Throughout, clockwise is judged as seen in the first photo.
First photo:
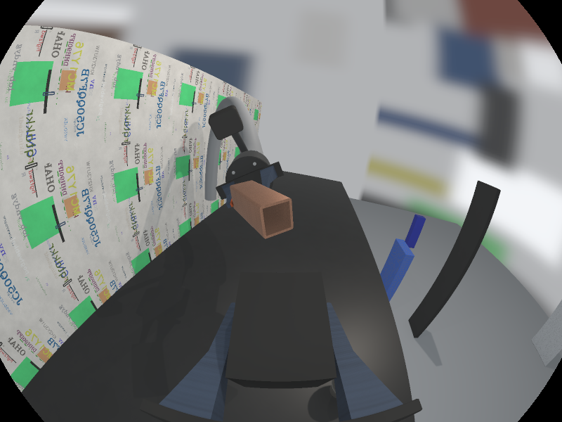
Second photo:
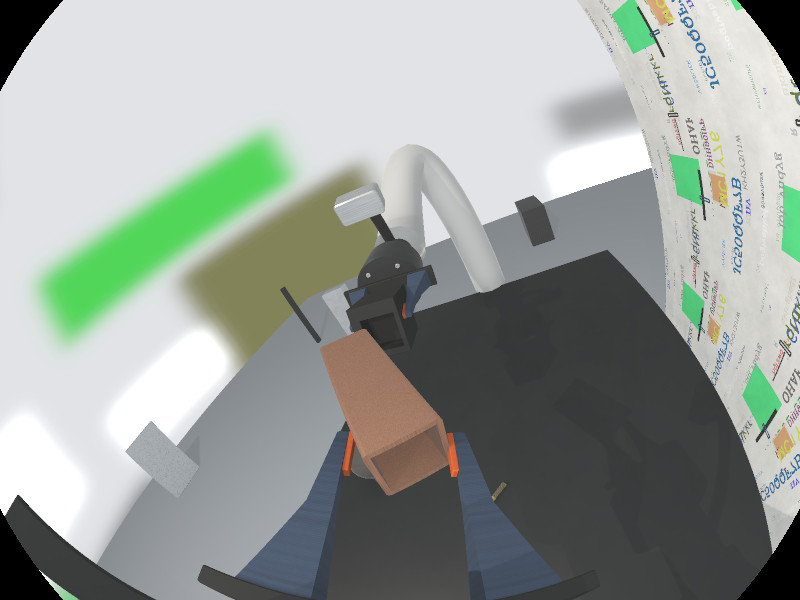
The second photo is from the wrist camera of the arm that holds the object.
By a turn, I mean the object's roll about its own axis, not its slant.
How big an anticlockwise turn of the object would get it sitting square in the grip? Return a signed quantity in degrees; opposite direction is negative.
17
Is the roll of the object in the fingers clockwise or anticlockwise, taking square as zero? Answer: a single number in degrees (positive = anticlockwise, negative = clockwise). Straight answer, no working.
-17
